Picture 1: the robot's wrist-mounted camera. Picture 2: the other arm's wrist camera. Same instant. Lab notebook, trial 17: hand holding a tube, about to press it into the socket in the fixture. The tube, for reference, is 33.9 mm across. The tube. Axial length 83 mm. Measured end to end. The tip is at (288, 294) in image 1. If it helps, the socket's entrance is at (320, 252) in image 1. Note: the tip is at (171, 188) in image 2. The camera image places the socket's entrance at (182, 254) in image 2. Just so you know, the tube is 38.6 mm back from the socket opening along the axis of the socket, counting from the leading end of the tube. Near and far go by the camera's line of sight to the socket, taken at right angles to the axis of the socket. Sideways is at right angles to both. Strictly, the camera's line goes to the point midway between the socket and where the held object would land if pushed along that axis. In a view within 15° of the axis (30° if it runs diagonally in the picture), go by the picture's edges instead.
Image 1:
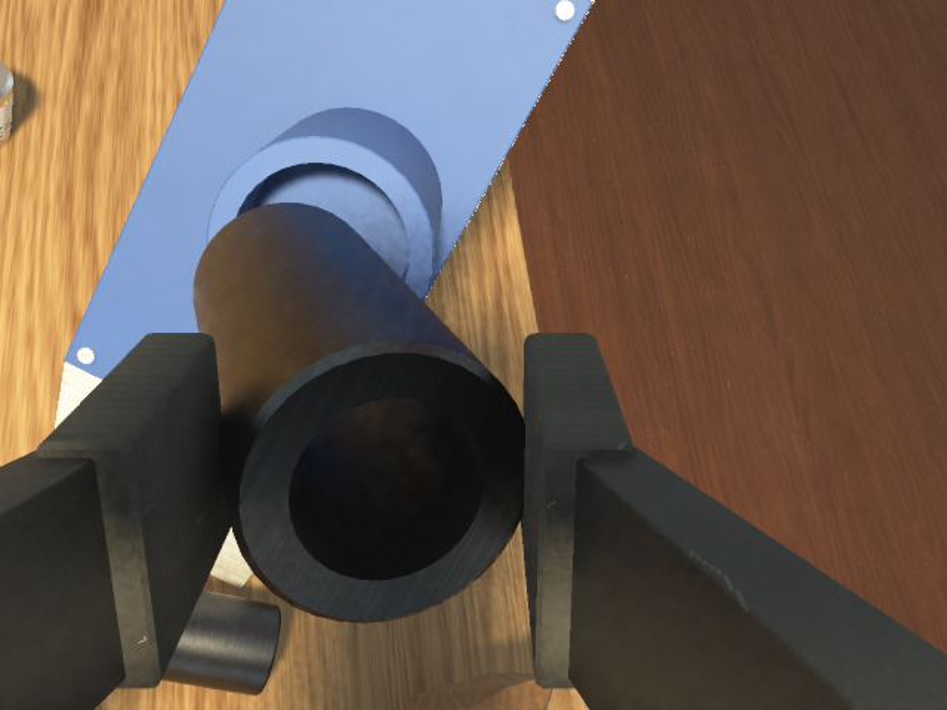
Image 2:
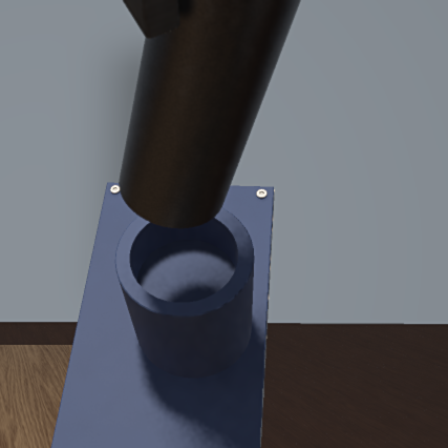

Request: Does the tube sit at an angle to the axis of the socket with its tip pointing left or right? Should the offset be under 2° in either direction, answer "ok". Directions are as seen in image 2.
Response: left

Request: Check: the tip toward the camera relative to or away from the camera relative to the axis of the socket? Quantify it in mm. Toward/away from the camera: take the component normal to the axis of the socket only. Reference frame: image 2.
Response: away, 1.6 mm

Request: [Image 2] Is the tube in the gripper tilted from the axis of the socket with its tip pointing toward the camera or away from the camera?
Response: toward
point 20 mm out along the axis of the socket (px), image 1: (306, 276)
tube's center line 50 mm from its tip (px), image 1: (336, 388)
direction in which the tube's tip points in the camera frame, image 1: [-0.30, -0.31, 0.90]
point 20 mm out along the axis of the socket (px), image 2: (178, 224)
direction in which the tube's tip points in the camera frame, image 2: [-0.06, 0.62, 0.78]
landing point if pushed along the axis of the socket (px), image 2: (180, 251)
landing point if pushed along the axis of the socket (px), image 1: (319, 244)
